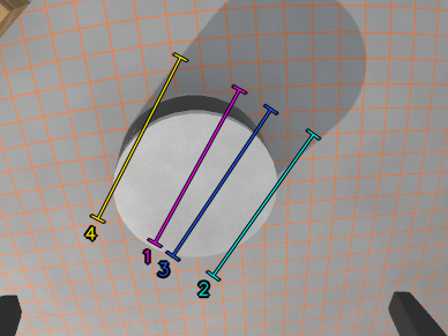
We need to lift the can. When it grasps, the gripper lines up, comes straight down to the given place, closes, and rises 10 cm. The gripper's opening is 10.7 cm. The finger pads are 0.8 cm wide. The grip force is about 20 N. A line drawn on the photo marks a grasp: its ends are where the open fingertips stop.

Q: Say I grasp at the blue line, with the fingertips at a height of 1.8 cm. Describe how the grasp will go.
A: It's held firmly, and lifts cleanly.
